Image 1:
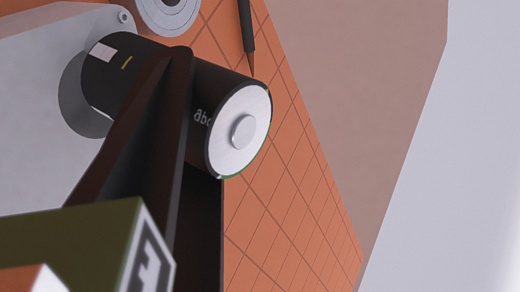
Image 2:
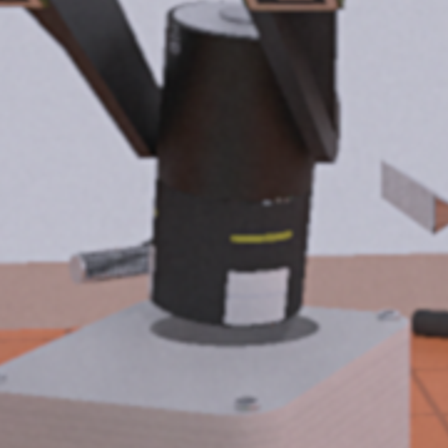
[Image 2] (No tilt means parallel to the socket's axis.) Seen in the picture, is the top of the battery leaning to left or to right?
right
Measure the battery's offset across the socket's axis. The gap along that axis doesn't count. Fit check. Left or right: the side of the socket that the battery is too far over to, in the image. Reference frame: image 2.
Left
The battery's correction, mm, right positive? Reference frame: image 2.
1.9 mm
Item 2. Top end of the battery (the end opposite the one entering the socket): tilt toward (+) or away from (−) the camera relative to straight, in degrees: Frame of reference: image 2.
9°
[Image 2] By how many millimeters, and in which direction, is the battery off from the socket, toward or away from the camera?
9.1 mm away from the camera
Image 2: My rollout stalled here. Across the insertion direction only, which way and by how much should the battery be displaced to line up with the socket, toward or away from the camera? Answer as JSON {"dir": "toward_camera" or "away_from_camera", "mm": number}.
{"dir": "toward_camera", "mm": 9.1}
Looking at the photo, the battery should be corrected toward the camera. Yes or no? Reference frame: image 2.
Yes
